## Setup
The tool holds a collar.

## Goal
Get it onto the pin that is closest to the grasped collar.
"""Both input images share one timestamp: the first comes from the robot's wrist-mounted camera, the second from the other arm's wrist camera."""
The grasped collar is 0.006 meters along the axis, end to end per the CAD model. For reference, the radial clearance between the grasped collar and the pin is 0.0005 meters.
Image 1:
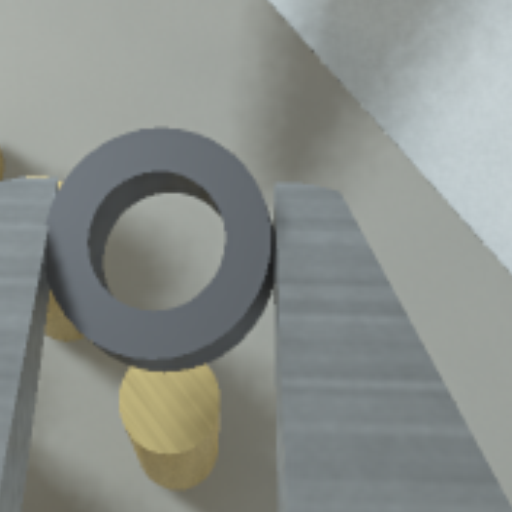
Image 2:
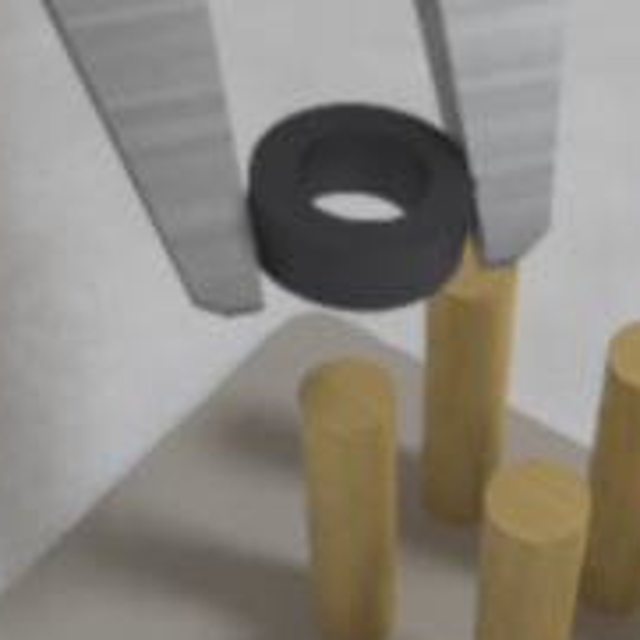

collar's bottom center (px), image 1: x=168, y=258
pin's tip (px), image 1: x=169, y=400
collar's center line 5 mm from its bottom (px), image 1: x=158, y=242
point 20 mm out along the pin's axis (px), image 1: x=162, y=362
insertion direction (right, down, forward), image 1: [0.01, 0.44, 0.90]
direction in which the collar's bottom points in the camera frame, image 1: [0.13, 0.43, 0.89]
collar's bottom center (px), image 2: x=354, y=237
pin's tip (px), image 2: x=346, y=394
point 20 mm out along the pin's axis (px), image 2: x=340, y=226
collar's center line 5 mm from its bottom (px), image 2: x=361, y=184
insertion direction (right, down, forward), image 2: [0.05, 0.62, 0.78]
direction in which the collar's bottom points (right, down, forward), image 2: [-0.07, 0.64, 0.76]
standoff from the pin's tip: 25 mm
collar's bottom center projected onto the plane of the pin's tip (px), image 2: x=360, y=451
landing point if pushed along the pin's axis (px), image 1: x=175, y=321

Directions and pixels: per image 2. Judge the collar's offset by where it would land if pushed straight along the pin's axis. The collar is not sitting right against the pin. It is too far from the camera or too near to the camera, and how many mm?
Too near to the camera, by 6 mm.

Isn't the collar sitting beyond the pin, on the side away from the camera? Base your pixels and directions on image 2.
No

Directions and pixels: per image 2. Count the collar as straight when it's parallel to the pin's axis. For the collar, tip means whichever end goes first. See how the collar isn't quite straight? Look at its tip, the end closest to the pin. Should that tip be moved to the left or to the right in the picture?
Right

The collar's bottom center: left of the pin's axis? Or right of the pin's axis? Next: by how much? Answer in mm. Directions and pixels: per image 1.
0 mm

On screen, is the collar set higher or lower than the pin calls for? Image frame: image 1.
higher

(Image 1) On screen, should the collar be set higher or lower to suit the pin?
lower
